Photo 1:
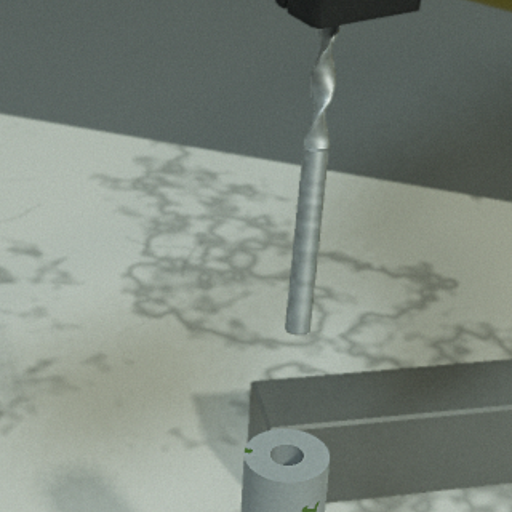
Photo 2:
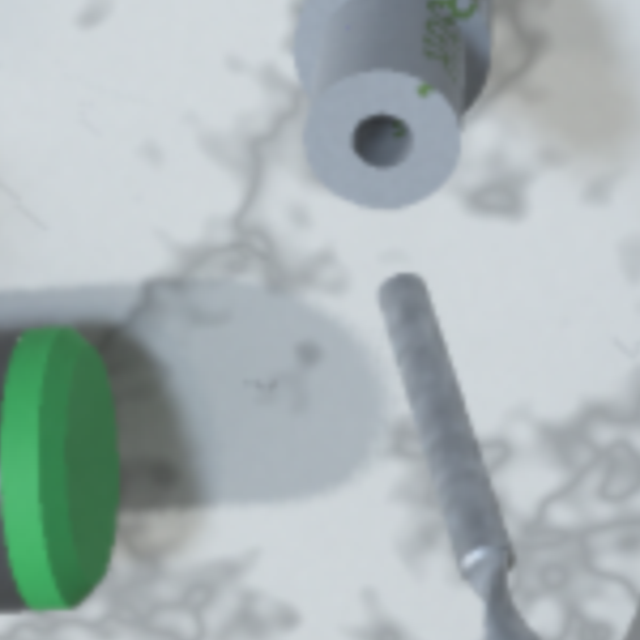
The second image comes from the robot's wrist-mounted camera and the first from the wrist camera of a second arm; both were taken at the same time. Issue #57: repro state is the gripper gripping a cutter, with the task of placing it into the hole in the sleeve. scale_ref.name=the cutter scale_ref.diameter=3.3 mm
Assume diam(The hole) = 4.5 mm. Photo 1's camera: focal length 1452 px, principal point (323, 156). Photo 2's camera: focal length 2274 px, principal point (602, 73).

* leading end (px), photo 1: (297, 332)
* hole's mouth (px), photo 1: (286, 454)
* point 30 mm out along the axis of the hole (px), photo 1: (301, 256)
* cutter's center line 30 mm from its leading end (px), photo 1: (321, 99)
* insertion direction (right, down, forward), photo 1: [-0.07, 0.90, 0.44]
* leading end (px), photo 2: (400, 288)
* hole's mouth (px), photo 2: (382, 141)
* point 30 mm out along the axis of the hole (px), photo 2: (355, 378)
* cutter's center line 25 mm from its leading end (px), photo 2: (493, 583)
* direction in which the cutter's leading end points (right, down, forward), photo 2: [-0.28, -0.60, 0.75]
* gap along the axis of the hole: 17.4 mm
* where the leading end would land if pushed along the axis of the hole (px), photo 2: (411, 160)
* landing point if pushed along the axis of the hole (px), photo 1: (289, 443)

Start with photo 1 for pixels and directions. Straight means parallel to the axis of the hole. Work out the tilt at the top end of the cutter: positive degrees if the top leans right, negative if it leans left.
+2°

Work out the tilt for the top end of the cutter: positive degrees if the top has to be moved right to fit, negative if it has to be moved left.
-2°

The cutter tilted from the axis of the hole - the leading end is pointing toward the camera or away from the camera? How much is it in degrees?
toward, 19°

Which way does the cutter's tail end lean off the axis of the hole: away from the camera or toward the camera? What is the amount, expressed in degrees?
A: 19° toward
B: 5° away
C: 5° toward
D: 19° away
D

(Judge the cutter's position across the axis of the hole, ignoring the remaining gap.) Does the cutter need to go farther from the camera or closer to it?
Closer to the camera, by 2.6 mm.

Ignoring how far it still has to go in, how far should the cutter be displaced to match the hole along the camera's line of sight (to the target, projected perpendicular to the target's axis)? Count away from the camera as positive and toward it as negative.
-2.6 mm
